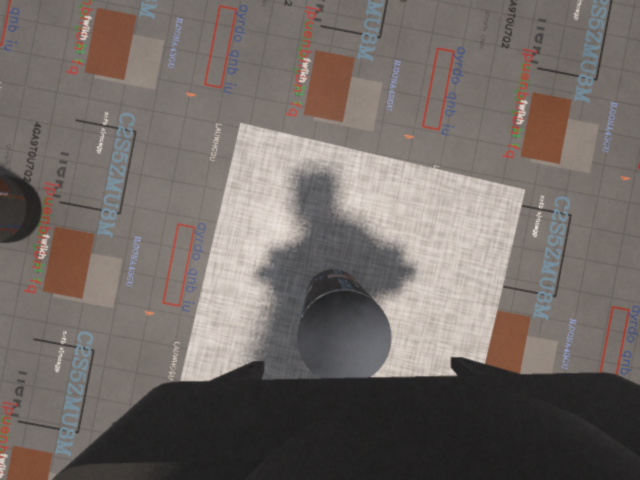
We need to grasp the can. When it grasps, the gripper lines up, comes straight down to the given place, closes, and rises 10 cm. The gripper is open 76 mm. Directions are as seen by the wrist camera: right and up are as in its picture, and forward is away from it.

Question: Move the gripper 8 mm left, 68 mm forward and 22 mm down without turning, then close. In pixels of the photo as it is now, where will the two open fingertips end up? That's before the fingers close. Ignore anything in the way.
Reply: (270, 357) and (392, 354)

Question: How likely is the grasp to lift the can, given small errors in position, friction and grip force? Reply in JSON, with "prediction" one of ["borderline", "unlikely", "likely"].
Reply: {"prediction": "unlikely"}

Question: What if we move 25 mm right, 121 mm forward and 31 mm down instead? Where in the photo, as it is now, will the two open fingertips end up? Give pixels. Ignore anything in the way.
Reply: (323, 343) and (418, 341)

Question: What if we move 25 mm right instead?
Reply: (326, 366) and (512, 362)

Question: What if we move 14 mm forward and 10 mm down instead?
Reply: (269, 376) and (437, 372)

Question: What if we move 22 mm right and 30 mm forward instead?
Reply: (319, 342) and (470, 339)
